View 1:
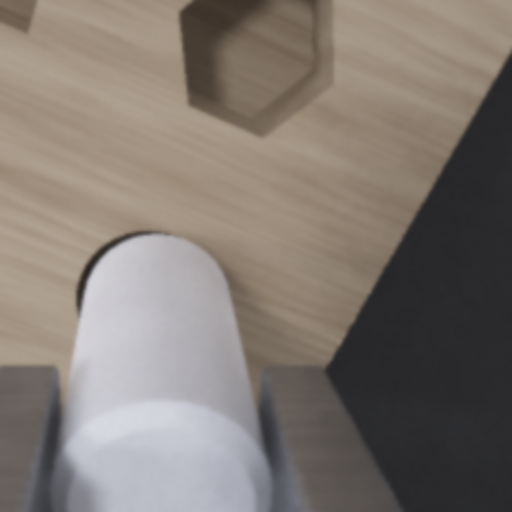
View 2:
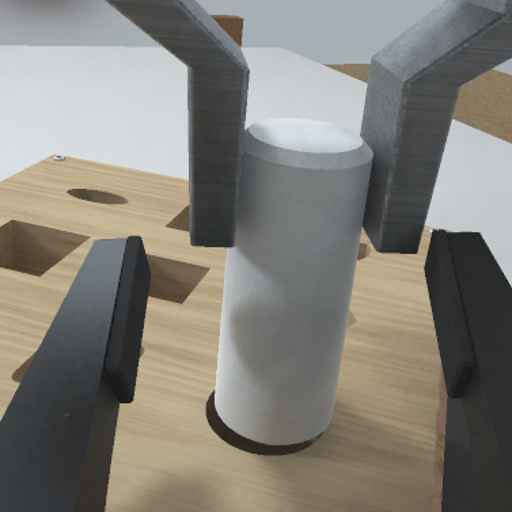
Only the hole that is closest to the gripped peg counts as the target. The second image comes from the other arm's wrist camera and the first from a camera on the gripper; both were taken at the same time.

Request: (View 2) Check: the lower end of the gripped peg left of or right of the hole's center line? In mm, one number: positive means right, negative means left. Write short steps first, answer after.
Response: Tip at [273, 410], hole at [266, 411]
Gap along the axis ≈ 0.1 mm
Pushed straight in, it lands at [273, 410]
Its miss has a component of 6.8 px right
Scale that way ≈ 5.06 px/mm
Offset = 6.8 / 5.06 = 1.3 mm
Answer: 1.3
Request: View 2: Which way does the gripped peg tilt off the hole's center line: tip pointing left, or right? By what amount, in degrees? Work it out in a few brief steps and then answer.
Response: Tip at [273, 410]
50 mm back along its center line: [301, 174]
If it were straight, that would be at [301, 174]
The difference has a component of 0.0 px left
At about 5.77 px/mm, that's 0.0 / 5.77 = 0.0 mm
Its rear end leans asin(0.0 / 50) = 0° that way
Answer: 0°
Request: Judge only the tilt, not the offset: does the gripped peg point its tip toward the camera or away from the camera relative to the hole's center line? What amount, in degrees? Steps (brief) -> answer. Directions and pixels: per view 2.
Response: If it were straight, the gripped peg would be seen about 51° from end-on
It's seen about 51° from end-on
Its rear end leans 51 - 51 = 0°
Answer: 0°
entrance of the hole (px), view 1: [148, 302]
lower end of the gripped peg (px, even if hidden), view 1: [157, 301]
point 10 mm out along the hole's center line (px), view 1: [148, 326]
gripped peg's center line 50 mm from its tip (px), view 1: [160, 469]
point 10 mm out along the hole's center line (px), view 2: [271, 369]
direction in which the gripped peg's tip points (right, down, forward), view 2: [-0.10, 0.94, 0.34]
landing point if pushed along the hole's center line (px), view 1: [157, 300]
